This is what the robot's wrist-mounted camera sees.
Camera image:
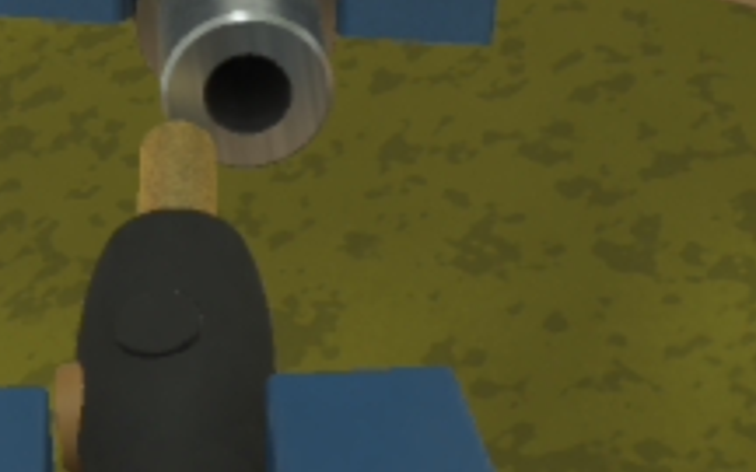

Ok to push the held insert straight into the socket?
No. Swing the held insert's back end 3° right and 12° towards the camera, pivoting on its tip. Shift the held insert 5 mm right and 3 mm towards the camera. Then push it straight in.
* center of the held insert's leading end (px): [177, 148]
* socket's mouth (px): [247, 94]
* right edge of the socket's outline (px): [289, 89]
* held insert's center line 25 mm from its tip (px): [173, 447]
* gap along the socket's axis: 1 mm
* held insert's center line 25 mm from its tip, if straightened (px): [192, 365]
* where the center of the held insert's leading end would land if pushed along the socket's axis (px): [177, 139]
